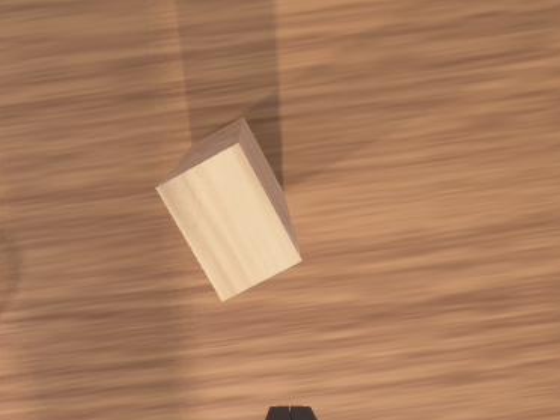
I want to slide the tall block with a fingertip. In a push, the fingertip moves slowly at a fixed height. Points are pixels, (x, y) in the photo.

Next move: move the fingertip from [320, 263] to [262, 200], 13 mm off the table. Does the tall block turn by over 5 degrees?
No.
